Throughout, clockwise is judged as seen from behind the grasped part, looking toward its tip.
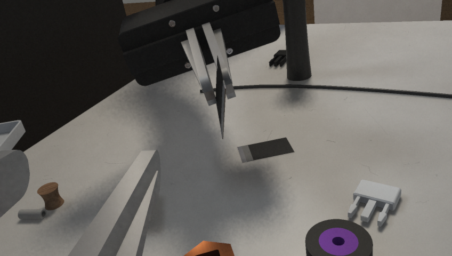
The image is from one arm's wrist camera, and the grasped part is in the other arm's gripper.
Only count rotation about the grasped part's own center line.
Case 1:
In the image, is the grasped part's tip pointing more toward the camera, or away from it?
toward
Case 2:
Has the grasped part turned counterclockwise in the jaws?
yes
